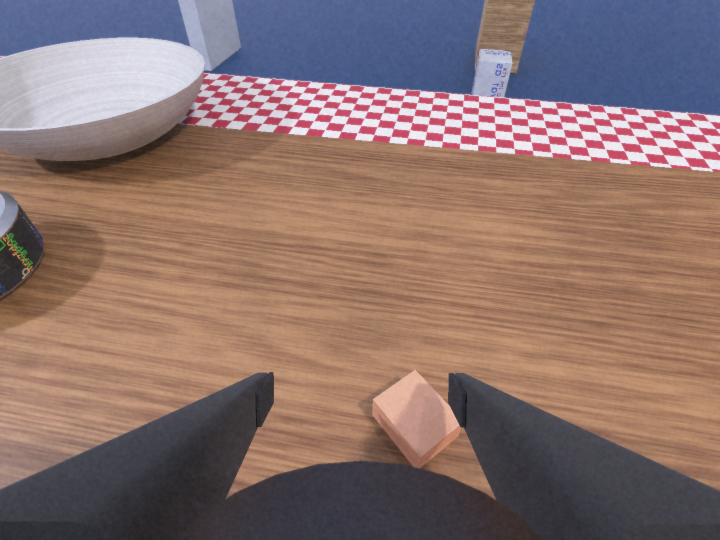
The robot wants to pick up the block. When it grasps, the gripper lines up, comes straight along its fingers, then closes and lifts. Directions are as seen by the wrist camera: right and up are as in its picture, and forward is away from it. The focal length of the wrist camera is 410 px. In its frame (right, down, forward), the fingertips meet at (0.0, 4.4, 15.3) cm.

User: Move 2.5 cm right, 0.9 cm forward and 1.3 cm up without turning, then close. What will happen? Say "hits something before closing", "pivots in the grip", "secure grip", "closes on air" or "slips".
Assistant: closes on air

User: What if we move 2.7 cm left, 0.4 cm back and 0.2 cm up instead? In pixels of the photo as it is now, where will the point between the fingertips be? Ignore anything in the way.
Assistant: (286, 383)

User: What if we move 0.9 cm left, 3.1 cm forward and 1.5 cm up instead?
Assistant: (341, 335)
